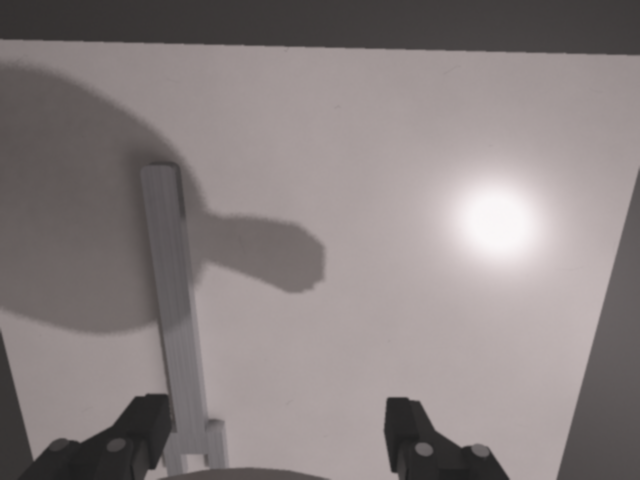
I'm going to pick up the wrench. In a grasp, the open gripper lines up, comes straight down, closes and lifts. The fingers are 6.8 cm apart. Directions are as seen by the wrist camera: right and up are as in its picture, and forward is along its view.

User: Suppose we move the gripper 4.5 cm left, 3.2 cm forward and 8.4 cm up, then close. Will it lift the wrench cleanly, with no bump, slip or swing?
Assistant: Yes.

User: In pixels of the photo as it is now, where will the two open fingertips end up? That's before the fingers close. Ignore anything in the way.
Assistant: [79, 163] and [256, 167]

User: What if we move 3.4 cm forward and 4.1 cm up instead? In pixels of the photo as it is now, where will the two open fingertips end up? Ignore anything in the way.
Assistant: [198, 273] and [372, 276]

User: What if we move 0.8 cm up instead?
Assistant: [170, 387] and [384, 390]

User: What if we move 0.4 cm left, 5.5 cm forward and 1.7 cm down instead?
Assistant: [202, 403] and [358, 406]
